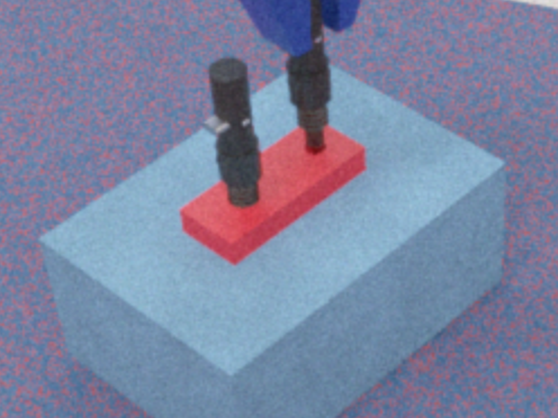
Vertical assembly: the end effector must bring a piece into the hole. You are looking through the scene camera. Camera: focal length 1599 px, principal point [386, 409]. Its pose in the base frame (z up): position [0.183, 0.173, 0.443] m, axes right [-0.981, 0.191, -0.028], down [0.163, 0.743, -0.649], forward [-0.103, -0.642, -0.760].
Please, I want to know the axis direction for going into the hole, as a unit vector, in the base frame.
[0.00, 0.00, -1.00]
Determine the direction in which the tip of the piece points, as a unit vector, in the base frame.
[-0.01, 0.05, -1.00]
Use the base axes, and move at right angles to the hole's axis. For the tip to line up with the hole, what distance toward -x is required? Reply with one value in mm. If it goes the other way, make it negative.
-0.1
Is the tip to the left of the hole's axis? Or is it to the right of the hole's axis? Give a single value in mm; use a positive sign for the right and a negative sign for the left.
0.1
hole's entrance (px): [315, 147]
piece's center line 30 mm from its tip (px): [308, 70]
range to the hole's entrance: 57.5 cm
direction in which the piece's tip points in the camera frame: [0.04, 0.68, 0.73]
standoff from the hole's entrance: 2.6 mm
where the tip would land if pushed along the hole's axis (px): [315, 147]
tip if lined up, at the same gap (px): [314, 141]
